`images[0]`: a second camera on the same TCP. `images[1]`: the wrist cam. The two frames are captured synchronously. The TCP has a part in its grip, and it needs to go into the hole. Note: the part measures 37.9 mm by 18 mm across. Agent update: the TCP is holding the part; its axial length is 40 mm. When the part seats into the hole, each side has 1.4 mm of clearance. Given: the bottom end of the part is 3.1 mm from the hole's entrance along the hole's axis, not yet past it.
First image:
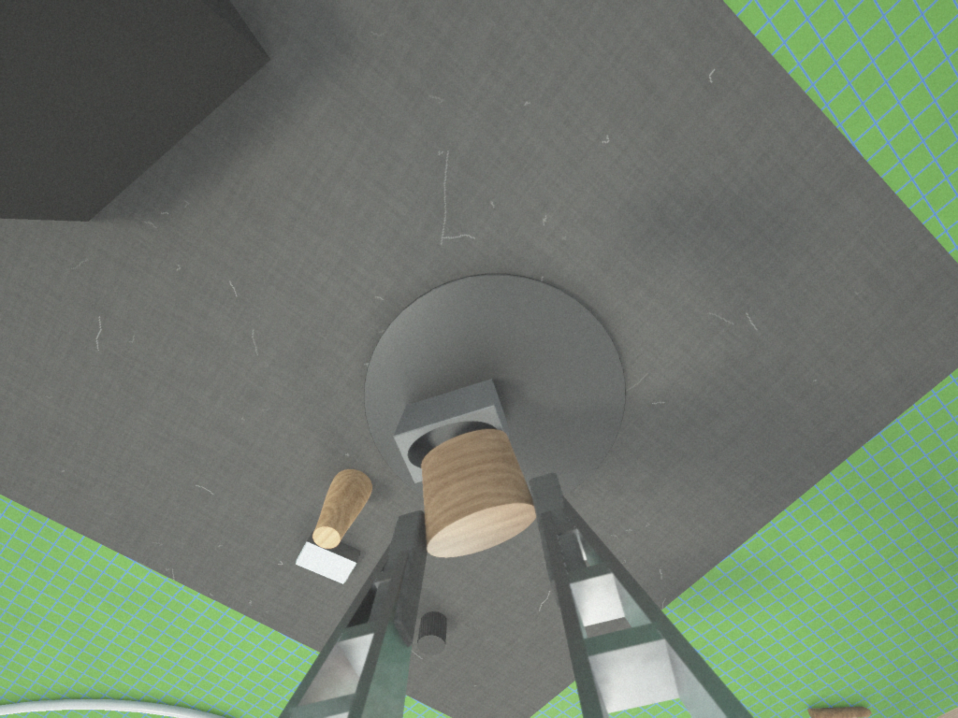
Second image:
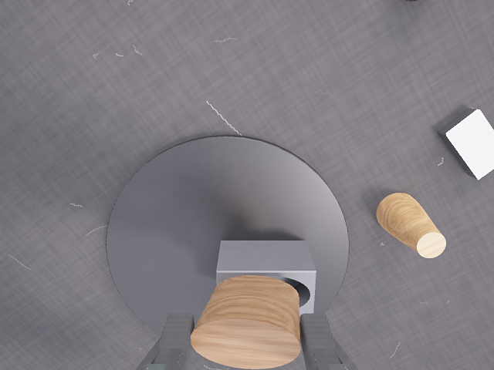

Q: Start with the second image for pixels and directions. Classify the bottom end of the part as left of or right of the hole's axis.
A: Left
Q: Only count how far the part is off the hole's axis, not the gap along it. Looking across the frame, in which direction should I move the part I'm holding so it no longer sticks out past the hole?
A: To the right.
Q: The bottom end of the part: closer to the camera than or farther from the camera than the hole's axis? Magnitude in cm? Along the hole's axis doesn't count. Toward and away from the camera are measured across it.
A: Closer, 0.3 cm
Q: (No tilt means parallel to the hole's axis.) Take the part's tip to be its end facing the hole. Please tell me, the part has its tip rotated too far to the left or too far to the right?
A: Too far to the right.
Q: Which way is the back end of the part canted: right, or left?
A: It's canted left.
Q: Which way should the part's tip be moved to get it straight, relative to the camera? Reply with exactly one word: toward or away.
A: toward
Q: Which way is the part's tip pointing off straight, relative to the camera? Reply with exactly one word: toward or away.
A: away
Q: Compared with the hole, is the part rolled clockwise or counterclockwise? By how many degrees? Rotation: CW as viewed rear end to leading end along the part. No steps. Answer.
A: 0 degrees
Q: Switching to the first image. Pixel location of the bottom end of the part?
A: [464, 451]
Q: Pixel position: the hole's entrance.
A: [453, 446]
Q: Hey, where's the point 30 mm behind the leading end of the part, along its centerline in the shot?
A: [477, 507]
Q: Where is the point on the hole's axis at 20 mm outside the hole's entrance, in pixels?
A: [449, 474]
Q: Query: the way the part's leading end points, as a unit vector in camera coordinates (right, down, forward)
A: [-0.18, -0.43, 0.88]
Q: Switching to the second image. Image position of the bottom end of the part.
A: [256, 294]
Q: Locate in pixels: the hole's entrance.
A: [265, 295]
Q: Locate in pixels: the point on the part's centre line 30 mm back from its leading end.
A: [247, 329]
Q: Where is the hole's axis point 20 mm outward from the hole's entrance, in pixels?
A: [268, 325]
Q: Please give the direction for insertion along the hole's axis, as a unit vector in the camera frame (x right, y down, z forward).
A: [0.00, -0.31, 0.95]
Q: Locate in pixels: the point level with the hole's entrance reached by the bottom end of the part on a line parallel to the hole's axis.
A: [256, 290]
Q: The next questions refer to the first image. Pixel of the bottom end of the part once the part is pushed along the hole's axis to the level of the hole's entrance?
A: [465, 447]
